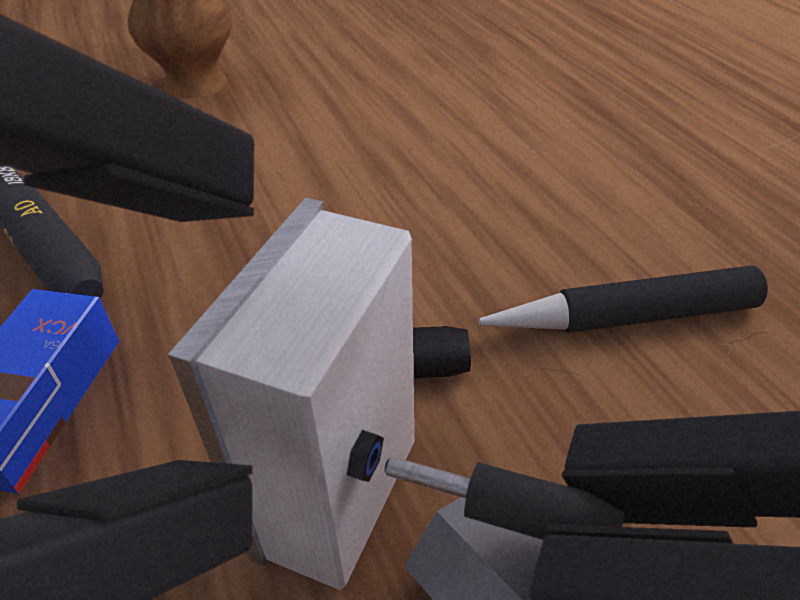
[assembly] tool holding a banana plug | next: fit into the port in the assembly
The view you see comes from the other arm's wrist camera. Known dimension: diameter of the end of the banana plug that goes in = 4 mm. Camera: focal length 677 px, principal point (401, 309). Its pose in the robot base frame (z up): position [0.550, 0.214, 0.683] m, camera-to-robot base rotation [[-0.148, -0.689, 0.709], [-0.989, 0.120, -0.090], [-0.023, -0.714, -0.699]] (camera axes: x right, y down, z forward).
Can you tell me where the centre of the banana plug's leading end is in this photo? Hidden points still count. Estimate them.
(386, 465)
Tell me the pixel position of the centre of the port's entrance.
(373, 458)
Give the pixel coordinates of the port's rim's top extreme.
(377, 447)
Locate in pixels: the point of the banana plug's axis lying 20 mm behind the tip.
(481, 492)
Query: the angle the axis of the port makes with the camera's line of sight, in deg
74.7
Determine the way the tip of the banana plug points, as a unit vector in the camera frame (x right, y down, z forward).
[-0.94, -0.20, 0.29]
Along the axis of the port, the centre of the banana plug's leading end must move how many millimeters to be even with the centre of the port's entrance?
2.9 mm
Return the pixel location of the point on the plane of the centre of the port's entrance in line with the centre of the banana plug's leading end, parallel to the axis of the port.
(373, 460)
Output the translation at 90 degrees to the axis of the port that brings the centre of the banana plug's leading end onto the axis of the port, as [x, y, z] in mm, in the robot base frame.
[-0.1, 0.1, 1.0]
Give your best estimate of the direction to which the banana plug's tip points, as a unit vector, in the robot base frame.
[0.48, 0.88, -0.04]
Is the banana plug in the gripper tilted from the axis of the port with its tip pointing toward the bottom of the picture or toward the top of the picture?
Down
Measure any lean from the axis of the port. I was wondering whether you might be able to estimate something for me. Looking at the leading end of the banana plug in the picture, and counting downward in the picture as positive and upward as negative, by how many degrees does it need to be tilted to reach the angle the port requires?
-3.3°
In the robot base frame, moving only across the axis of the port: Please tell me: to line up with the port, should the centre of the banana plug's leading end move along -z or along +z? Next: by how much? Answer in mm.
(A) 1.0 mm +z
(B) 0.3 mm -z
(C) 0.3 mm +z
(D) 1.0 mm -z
A
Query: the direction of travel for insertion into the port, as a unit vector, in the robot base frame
[0.52, 0.86, 0.00]
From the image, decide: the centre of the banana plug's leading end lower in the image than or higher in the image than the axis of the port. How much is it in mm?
0.4 mm lower
